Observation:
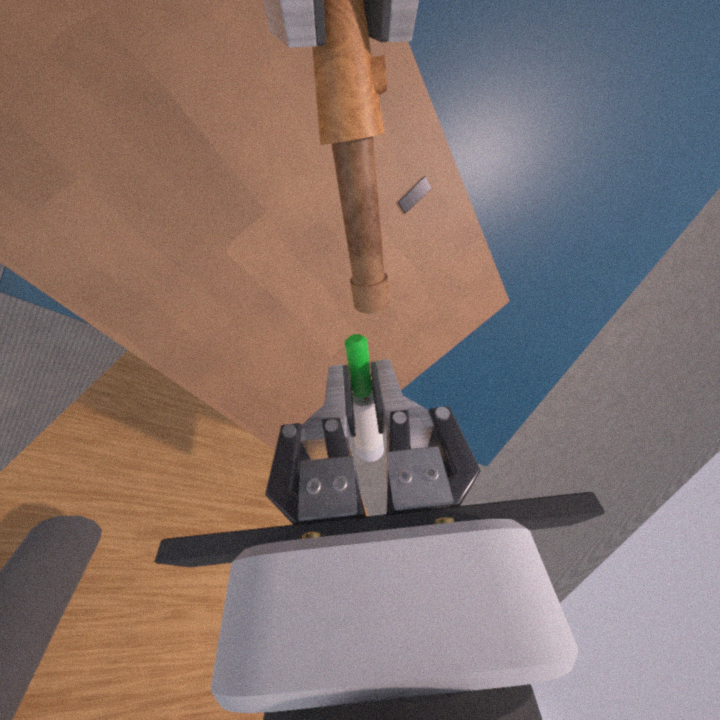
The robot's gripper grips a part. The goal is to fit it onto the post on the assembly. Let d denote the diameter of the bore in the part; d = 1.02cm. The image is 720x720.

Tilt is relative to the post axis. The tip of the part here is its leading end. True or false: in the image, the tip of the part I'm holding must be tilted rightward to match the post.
False
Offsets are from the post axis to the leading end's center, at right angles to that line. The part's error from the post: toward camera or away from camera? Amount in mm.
Away from camera, 6.9 mm.
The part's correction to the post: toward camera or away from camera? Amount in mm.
Toward camera, 6.9 mm.
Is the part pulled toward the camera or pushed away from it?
pushed
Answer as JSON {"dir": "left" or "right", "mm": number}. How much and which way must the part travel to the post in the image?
{"dir": "left", "mm": 8.2}
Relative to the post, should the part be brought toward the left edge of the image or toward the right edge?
It should be brought toward the left edge.
